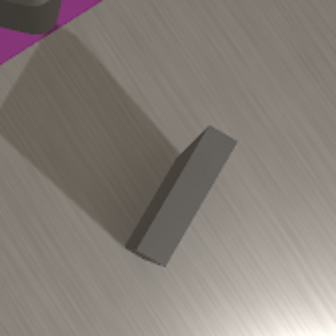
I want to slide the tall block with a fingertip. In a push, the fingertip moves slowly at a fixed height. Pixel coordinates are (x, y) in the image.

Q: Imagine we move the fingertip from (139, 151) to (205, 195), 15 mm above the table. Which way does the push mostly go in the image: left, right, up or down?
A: right

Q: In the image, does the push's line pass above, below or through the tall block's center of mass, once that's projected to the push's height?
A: Above it

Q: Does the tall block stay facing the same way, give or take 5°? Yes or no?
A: No
